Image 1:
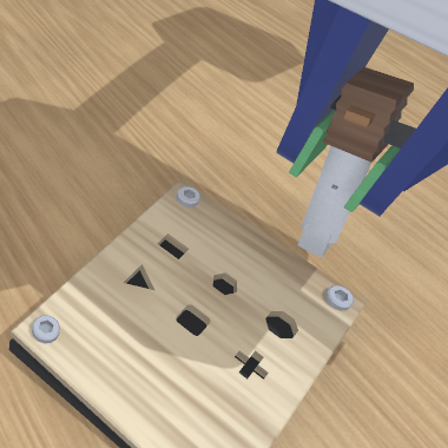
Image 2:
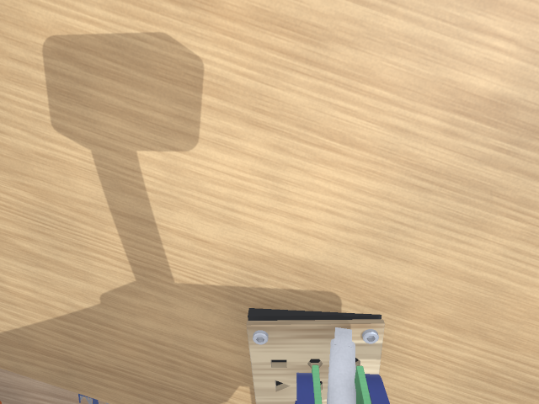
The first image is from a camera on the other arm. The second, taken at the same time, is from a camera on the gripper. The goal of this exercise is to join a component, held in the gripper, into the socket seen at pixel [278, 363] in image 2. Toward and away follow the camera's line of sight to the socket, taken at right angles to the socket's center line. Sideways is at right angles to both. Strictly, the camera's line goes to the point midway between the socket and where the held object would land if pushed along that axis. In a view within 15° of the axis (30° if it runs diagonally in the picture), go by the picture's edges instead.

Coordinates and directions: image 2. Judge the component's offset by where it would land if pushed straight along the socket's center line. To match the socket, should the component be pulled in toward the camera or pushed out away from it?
Pushed out
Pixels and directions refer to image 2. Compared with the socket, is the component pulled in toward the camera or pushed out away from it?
Pulled in
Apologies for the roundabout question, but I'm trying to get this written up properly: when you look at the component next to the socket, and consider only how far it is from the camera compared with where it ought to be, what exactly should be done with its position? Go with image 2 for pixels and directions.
Move it farther from the camera
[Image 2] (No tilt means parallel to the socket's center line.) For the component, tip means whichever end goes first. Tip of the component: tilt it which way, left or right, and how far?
10° to the left
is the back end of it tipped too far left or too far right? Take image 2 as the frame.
left
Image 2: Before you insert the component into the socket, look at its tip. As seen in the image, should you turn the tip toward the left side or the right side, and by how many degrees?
The left side, 10 degrees
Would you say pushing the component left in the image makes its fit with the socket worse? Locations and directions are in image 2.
No
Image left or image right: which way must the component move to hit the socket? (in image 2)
Image left
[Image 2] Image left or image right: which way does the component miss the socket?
Image right
